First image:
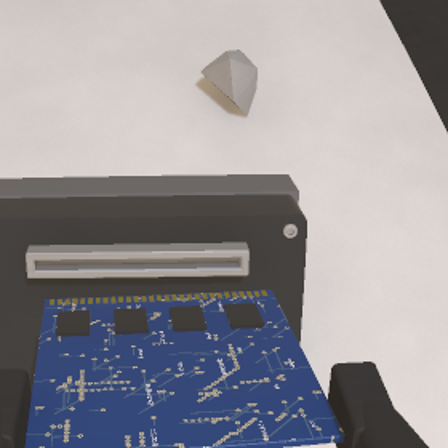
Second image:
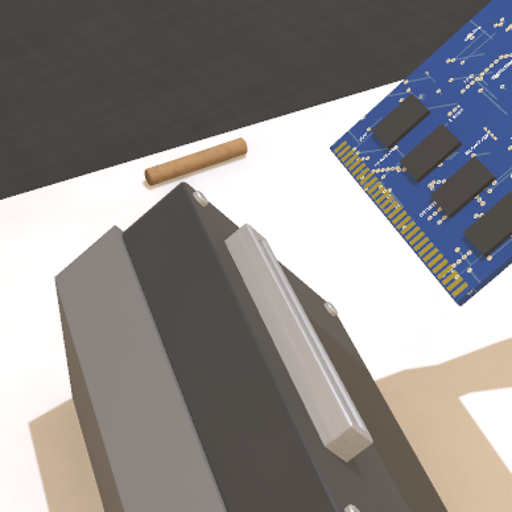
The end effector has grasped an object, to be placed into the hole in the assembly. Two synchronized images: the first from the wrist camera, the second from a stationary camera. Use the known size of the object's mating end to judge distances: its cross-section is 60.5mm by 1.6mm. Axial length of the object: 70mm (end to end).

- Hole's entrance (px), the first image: (137, 265)
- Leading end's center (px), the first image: (159, 297)
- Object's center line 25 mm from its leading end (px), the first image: (167, 341)
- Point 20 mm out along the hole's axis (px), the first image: (136, 292)
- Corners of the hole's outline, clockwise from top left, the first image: (34, 261), (240, 258), (240, 268), (34, 271)
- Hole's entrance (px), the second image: (304, 322)
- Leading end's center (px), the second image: (388, 220)
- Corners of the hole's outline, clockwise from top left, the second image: (255, 233), (263, 240), (363, 427), (354, 421)
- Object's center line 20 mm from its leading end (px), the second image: (460, 157)
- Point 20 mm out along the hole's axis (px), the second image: (377, 265)
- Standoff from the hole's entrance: 28 mm
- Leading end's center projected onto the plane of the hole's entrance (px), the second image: (290, 299)
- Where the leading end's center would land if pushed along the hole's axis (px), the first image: (158, 259)

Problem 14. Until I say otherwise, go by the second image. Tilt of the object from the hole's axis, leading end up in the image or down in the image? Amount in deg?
3 degrees down

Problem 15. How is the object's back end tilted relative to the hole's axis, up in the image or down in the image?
Up

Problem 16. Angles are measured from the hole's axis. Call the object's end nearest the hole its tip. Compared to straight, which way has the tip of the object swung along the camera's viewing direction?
Toward the camera

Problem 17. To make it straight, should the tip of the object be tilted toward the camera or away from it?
The tip should be tilted 3° away from the camera.

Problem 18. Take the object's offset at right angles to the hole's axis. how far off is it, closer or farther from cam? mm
farther, 3 mm

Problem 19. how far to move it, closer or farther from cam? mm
closer, 3 mm
